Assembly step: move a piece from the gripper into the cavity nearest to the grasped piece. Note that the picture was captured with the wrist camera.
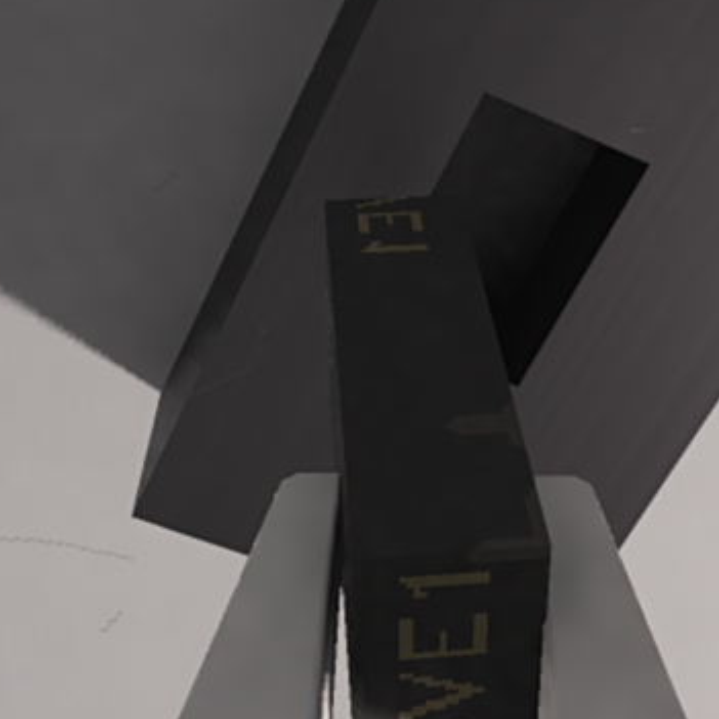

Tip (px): (391, 302)
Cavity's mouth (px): (502, 247)
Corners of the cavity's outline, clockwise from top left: (484, 91), (650, 163), (518, 387), (360, 326)
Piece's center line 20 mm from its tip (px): (418, 481)
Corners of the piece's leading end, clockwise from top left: (324, 197), (458, 192), (453, 398), (330, 405)
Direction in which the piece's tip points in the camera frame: [-0.11, -0.46, 0.88]
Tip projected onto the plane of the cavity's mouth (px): (389, 230)
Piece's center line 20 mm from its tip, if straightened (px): (397, 474)
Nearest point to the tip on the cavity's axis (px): (516, 320)
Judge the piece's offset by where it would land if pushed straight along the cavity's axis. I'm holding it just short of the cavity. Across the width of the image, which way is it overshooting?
To the left.
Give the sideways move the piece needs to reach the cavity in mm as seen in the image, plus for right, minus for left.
+9 mm
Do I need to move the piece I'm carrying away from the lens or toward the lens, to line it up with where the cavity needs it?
I need to move it away from the lens.
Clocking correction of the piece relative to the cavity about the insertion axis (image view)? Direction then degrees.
CW 25 deg
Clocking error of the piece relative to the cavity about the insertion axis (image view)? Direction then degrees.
CCW 25 deg
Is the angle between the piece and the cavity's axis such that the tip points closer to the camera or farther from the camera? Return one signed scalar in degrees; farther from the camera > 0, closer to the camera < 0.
-2
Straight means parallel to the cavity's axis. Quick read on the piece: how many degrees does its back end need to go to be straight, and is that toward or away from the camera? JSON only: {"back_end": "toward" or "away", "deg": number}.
{"back_end": "toward", "deg": 2}
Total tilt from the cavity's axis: 4 degrees
